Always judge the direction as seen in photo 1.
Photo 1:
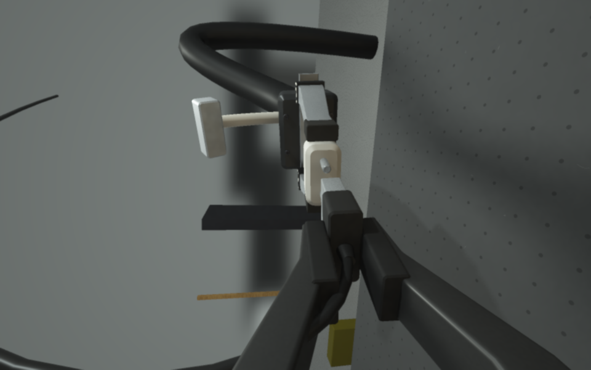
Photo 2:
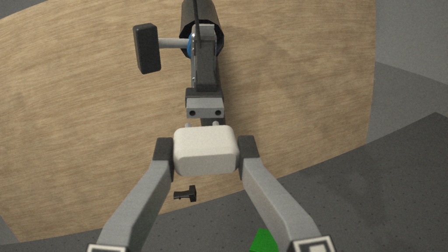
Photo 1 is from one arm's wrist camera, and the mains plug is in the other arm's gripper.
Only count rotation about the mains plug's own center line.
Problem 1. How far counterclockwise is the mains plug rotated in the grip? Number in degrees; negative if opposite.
0.1
